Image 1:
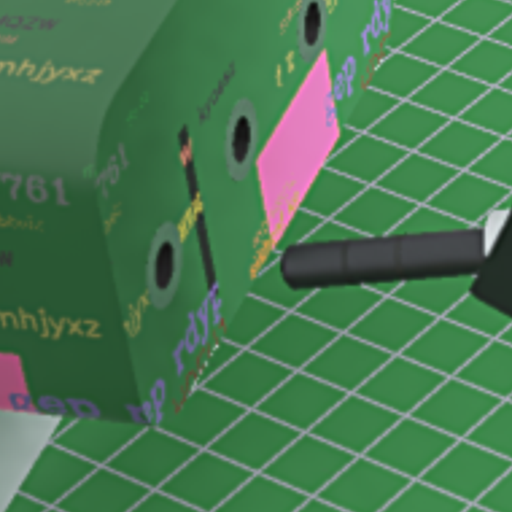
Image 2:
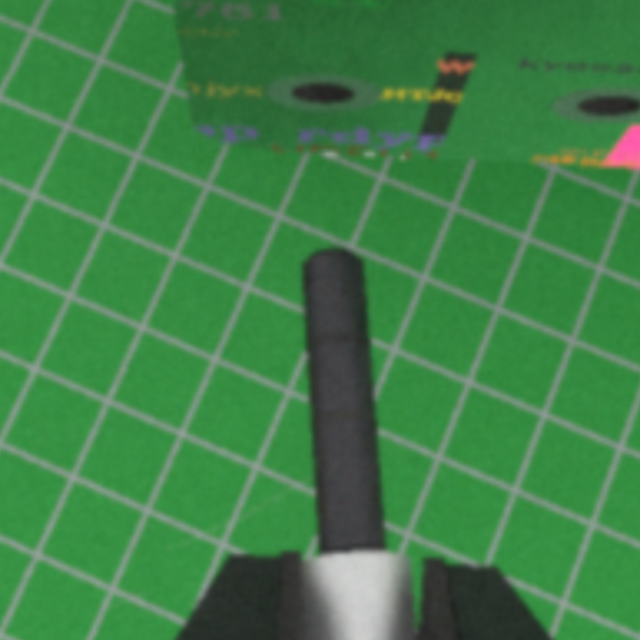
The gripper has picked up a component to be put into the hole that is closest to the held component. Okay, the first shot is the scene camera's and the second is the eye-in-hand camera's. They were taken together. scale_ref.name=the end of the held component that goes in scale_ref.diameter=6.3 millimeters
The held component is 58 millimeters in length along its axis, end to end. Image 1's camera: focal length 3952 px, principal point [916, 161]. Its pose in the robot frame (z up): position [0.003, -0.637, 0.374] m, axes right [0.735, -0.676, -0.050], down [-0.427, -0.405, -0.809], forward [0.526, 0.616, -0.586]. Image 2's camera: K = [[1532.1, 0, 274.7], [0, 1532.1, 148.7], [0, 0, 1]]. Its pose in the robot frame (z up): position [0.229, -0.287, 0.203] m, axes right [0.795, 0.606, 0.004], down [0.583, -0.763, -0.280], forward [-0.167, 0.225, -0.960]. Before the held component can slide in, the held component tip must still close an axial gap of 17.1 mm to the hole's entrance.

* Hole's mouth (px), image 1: [164, 265]
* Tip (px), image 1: [286, 267]
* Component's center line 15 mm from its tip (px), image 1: [391, 258]
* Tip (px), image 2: [332, 255]
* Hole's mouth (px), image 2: [323, 93]
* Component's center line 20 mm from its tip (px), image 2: [346, 454]
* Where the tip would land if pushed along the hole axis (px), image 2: [337, 92]
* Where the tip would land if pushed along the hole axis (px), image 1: [167, 255]
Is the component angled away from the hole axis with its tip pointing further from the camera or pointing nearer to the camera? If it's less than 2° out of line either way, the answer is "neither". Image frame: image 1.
neither
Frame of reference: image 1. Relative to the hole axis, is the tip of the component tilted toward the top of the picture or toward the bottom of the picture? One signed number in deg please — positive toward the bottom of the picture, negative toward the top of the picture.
10
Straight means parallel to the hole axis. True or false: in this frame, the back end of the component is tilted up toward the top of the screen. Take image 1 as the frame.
True
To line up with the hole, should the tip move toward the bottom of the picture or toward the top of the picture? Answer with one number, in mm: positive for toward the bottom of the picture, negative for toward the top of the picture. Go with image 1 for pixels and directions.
1.4
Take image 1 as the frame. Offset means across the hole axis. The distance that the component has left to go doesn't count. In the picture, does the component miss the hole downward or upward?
It misses upward in the picture.
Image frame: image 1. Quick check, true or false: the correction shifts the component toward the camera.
True
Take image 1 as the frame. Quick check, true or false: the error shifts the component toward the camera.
False
